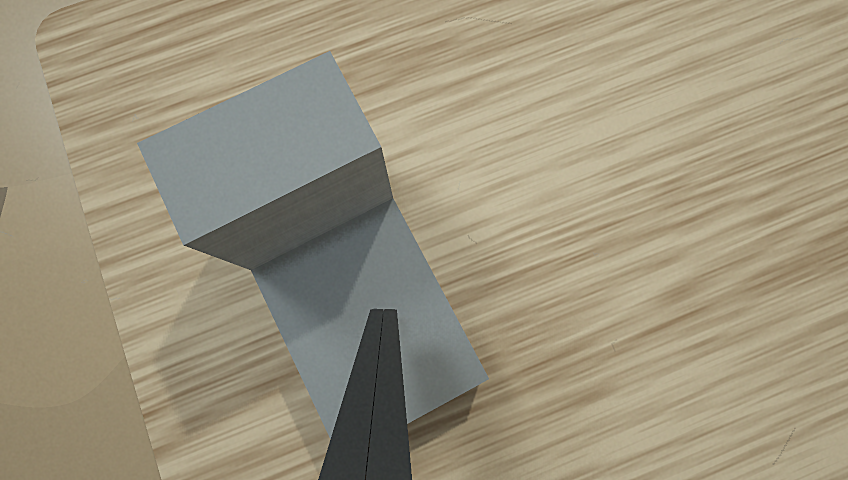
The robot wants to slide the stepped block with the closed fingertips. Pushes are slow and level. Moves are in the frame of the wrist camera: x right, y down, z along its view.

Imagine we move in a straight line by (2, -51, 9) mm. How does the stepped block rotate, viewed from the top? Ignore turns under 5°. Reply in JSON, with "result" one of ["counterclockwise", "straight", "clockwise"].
{"result": "counterclockwise"}

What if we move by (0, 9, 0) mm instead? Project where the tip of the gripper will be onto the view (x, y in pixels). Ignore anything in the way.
(384, 352)

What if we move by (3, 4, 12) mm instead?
(400, 326)

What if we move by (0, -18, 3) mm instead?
(385, 245)

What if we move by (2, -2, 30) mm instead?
(398, 297)

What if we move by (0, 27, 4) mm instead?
(385, 421)
